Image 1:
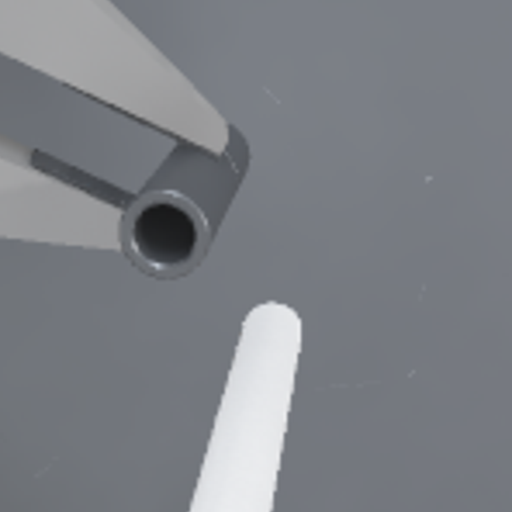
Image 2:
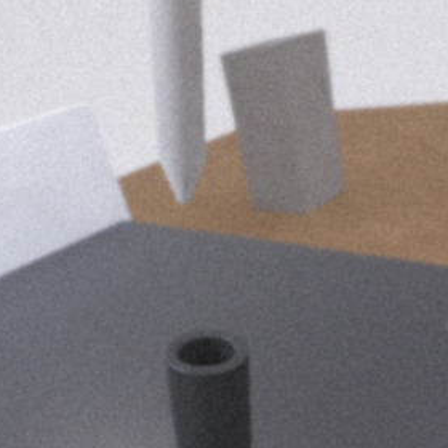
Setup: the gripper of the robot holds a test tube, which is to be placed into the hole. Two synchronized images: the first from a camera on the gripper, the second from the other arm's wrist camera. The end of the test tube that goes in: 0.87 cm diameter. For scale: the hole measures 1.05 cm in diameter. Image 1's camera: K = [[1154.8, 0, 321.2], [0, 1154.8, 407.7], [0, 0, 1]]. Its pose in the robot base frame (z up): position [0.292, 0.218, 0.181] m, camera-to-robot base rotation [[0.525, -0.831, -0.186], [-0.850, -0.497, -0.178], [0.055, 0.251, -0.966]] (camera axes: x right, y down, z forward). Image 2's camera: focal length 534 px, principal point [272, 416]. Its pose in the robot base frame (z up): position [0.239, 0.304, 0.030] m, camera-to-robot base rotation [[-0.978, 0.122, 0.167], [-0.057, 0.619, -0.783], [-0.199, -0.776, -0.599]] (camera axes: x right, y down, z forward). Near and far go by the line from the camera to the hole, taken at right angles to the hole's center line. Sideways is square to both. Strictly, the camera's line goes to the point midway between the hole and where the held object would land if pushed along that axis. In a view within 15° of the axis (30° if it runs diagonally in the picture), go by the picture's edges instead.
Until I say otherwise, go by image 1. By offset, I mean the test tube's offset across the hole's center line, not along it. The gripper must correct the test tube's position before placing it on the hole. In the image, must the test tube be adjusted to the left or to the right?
To the left
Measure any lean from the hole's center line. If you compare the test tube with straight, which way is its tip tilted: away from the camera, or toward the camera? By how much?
Toward the camera, 3 degrees
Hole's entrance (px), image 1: [163, 235]
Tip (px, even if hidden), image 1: [277, 310]
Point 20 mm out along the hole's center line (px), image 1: [141, 271]
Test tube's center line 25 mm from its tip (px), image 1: [261, 380]
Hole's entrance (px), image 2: [206, 349]
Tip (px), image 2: [184, 201]
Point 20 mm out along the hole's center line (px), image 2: [196, 241]
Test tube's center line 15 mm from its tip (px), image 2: [179, 112]
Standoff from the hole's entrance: 19.8 mm
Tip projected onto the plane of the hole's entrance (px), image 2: [193, 297]
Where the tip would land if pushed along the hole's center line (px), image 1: [287, 271]
